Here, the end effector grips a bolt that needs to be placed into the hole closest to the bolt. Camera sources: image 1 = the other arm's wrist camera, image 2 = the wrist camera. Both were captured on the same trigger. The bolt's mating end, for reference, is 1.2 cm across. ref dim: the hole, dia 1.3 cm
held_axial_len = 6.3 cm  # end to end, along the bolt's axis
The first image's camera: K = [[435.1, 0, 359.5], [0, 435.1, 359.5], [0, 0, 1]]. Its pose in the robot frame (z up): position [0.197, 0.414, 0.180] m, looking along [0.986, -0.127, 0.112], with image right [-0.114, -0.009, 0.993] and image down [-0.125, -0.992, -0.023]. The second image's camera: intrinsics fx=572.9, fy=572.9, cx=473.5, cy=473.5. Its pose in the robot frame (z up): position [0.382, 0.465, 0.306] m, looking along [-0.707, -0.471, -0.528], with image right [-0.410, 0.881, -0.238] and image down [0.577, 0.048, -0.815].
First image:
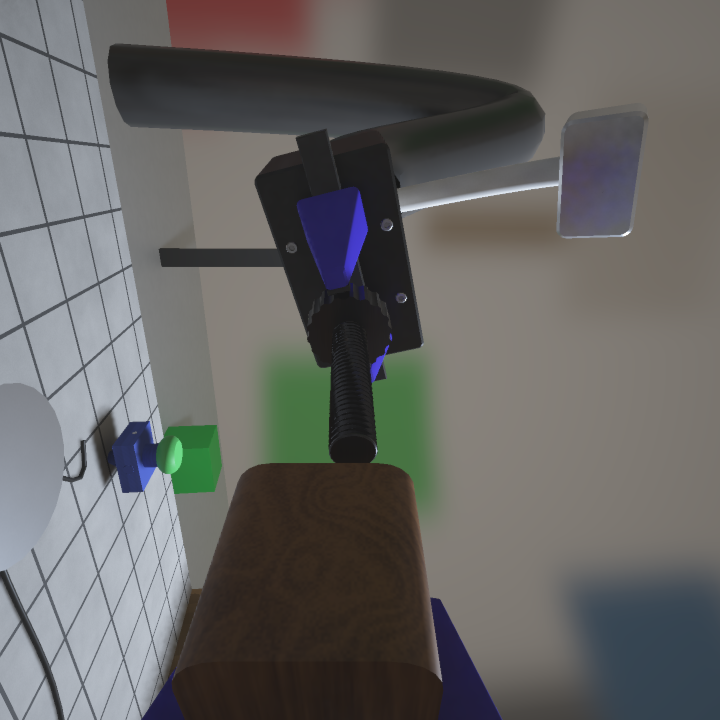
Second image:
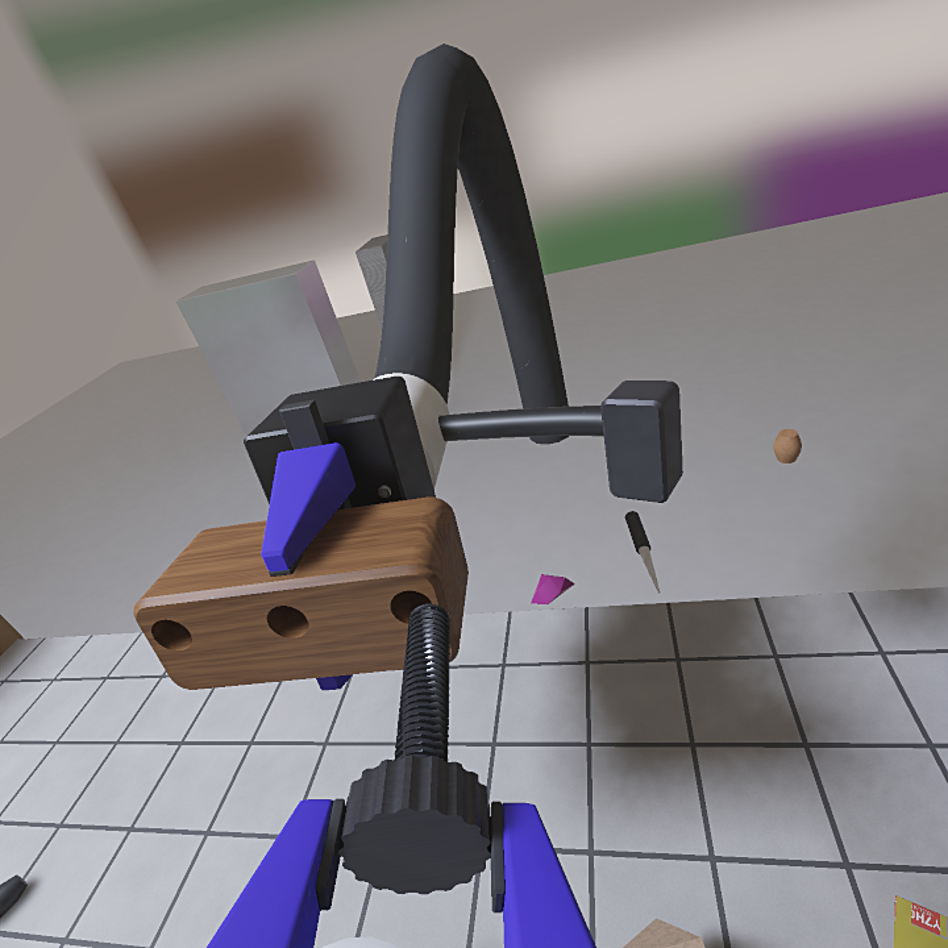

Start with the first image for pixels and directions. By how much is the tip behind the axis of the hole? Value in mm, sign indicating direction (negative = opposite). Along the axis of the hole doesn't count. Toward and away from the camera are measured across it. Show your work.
The first image: tip at (353, 452), hole at (352, 489)
The second image: tip at (429, 618), hole at (411, 608)
Let g be the gap along the axis, d the offset away from the first image's camera, and s the offset to the right in the first image
s ≈ 0.0 mm
In the first image it looks 8.5 mm out along the axis: 0.72 g - 0.69 d = 8.5
In the second image it looks 1.7 mm out along the axis: 0.67 g + 0.33 d - 0.67 s = 1.7
Solving: g = 5.7 mm, d = -6.4 mm
Answer: -6.4
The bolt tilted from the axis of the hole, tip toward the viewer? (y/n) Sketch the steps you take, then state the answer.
Tip at (353, 452)
50 mm back along its center line: (349, 340)
If it were straight, that would be at (355, 351)
The difference has a component of 11.7 px toward the viewer
At about 2.65 px/mm, that's 11.7 / 2.65 = 4.4 mm
Its rear end leans asin(4.4 / 50) = 5° that way, so its tip points away from the viewer
Answer: no
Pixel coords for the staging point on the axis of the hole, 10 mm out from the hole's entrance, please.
(352, 460)
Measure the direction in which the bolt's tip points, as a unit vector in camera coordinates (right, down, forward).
[0.04, 0.57, -0.82]
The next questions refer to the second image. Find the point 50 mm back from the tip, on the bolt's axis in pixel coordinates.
(419, 785)
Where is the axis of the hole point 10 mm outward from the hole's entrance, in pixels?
(406, 631)
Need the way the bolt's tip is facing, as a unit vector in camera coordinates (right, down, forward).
[-0.03, -0.48, 0.88]
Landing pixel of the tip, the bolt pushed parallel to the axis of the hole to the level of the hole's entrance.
(432, 605)
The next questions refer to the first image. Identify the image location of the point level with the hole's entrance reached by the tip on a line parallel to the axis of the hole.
(352, 469)
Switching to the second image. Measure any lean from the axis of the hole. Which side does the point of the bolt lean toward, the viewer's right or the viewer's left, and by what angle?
The viewer's left, 5°
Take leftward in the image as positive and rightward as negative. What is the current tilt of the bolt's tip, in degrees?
5°
